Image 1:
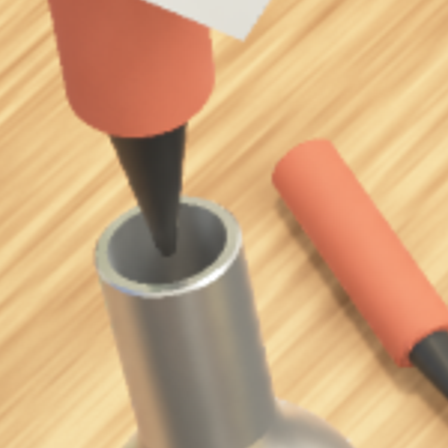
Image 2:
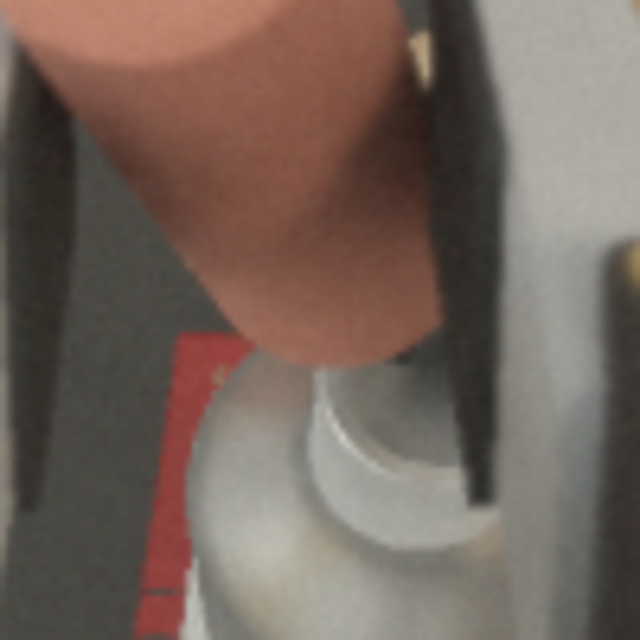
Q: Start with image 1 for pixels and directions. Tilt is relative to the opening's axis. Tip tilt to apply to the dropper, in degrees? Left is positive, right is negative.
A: -3°

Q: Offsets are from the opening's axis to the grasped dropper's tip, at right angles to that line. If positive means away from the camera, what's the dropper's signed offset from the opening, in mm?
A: -3.8 mm

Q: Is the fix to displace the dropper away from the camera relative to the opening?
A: Yes

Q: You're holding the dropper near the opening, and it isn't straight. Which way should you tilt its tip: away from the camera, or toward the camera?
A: toward

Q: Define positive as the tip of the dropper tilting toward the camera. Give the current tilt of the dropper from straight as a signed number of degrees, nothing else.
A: -10
